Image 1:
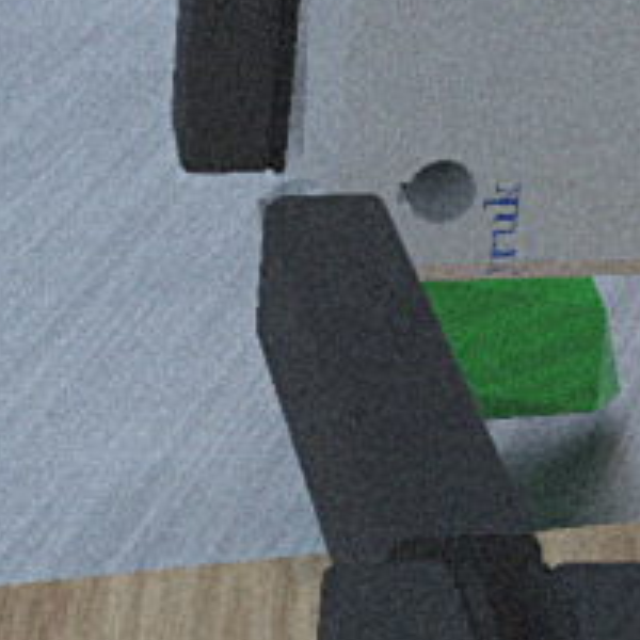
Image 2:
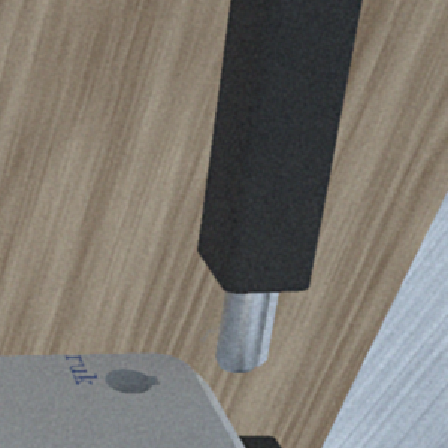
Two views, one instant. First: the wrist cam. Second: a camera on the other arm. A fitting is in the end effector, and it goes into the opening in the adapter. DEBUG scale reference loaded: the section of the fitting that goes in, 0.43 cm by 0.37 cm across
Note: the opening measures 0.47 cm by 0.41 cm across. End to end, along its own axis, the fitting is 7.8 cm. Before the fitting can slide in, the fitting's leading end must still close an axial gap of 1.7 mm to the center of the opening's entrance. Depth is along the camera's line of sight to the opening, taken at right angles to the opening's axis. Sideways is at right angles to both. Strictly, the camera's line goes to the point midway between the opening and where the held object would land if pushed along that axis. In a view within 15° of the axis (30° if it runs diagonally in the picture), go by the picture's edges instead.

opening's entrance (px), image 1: [441, 191]
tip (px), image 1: [293, 201]
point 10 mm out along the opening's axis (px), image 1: [471, 258]
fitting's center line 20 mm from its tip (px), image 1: [353, 355]
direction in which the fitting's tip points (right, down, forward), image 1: [0.00, -0.51, 0.86]
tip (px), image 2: [235, 365]
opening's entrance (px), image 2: [128, 381]
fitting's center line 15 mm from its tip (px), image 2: [261, 206]
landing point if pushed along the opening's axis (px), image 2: [232, 381]
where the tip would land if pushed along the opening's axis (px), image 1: [290, 191]

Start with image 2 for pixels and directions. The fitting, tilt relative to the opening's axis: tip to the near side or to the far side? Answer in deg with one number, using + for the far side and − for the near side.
-1

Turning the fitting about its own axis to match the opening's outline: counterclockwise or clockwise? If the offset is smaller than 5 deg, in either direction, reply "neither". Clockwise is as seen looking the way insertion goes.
neither

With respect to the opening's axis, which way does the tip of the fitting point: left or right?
right

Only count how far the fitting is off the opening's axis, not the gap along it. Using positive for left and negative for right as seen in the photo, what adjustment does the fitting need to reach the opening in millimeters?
+8.6 mm
